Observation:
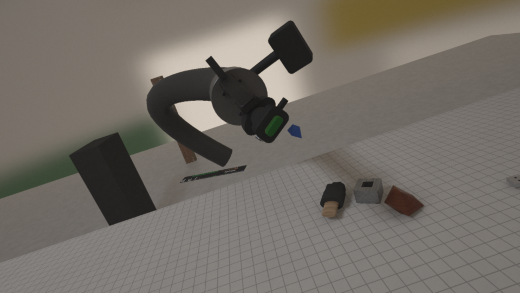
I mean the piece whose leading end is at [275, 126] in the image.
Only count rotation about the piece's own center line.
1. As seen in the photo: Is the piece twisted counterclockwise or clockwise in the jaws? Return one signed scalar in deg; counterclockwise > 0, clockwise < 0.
15
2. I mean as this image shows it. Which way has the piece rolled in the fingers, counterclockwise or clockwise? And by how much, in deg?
Counterclockwise, 15 degrees
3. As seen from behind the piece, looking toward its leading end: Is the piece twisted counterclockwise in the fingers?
No
